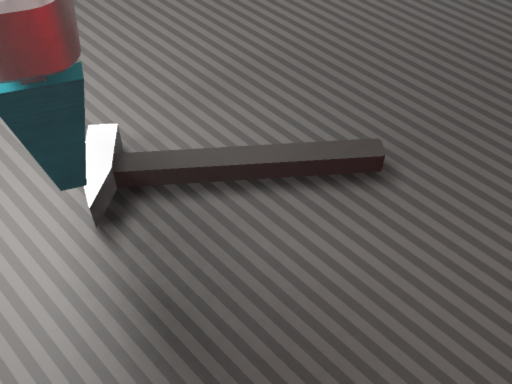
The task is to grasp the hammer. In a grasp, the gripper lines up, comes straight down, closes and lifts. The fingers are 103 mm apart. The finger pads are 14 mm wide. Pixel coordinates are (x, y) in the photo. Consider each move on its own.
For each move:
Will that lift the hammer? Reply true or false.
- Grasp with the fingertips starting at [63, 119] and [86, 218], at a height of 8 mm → false
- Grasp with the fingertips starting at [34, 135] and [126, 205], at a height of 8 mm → true
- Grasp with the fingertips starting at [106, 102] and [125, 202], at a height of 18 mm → false
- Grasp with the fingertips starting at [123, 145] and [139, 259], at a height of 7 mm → false
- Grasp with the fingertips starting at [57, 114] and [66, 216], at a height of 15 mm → false
